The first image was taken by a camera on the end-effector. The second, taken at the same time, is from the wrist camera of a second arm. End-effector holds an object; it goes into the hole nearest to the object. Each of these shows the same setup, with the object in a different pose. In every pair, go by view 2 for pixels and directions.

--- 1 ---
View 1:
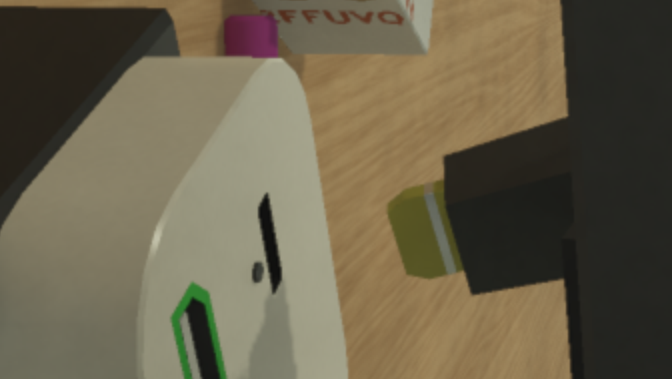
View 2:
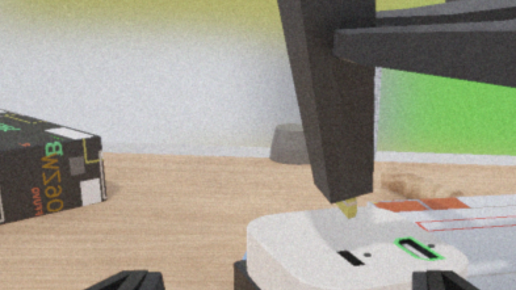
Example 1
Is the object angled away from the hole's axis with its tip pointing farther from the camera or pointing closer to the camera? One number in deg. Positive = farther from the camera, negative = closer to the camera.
14
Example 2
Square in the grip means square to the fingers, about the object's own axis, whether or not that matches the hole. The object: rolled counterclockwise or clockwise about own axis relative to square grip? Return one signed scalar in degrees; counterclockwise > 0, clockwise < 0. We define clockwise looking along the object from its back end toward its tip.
-4
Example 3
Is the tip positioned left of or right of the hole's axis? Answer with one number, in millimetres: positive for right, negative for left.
-1.7
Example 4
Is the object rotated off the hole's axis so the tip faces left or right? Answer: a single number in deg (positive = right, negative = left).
7
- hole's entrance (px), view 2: x=350, y=258
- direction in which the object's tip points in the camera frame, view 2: [0.05, 0.80, 0.59]
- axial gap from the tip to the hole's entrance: 11.7 mm

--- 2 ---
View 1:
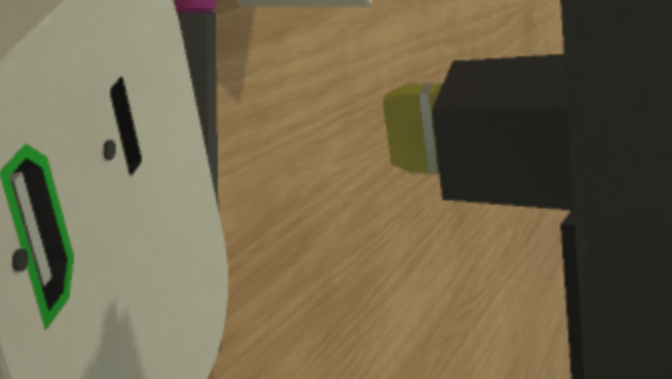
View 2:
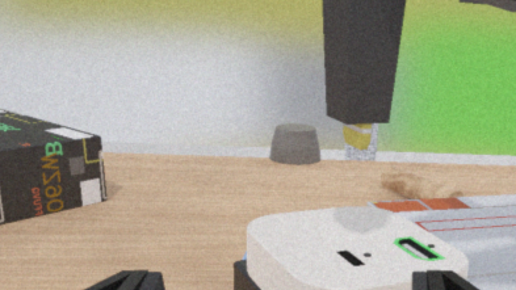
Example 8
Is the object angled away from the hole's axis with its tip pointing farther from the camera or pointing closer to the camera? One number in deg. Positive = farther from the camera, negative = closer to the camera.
0
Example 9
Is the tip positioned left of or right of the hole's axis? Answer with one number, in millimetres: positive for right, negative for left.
0.0
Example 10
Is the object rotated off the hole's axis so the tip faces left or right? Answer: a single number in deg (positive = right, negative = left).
0
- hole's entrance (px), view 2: x=350, y=258
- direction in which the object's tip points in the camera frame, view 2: [-0.06, 0.92, 0.38]
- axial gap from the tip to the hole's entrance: 26.6 mm
